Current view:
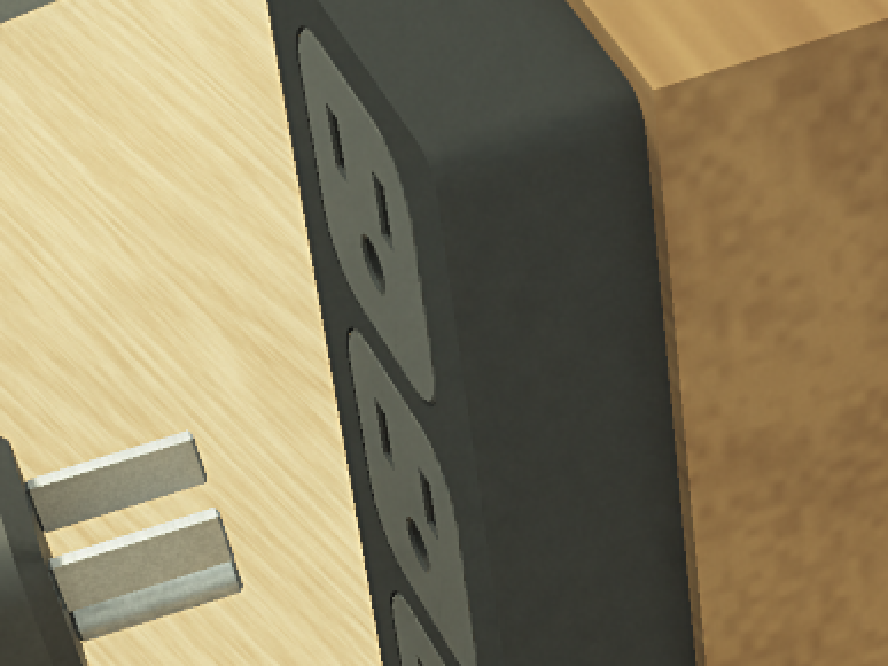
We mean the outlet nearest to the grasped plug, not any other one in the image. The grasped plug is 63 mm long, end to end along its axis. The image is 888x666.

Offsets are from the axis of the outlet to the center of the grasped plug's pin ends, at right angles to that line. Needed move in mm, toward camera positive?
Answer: -3 mm
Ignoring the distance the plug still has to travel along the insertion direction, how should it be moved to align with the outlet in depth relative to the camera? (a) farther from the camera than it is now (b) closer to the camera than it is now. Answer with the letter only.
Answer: a
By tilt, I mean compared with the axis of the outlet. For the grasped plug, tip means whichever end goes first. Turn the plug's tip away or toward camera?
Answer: away
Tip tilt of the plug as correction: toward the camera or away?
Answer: As correction, the tip should be tilted 8.4° away from the camera.
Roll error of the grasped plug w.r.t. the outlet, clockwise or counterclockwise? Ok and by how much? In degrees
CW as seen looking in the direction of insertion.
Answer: 0.0°
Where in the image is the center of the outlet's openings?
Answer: [411, 504]
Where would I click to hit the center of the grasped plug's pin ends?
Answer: [224, 529]
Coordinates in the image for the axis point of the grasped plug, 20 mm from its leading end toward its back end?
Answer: [35, 589]
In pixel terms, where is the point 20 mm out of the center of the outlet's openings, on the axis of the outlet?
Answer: [233, 565]
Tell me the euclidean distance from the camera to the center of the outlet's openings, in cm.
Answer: 40.9 cm
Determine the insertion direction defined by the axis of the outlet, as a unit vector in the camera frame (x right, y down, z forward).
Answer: [0.88, -0.33, 0.35]
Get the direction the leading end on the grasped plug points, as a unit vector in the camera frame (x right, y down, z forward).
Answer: [0.93, -0.31, 0.22]
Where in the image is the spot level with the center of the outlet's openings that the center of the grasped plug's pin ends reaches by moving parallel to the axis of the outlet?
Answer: [406, 468]
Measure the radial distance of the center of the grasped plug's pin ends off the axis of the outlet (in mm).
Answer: 5 mm
